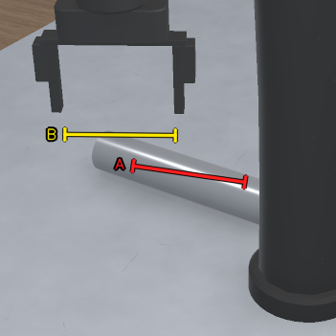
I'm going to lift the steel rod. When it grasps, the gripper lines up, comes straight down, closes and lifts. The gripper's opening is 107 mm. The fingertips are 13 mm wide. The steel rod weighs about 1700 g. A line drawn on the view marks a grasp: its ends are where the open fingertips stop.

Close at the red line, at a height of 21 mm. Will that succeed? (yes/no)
no
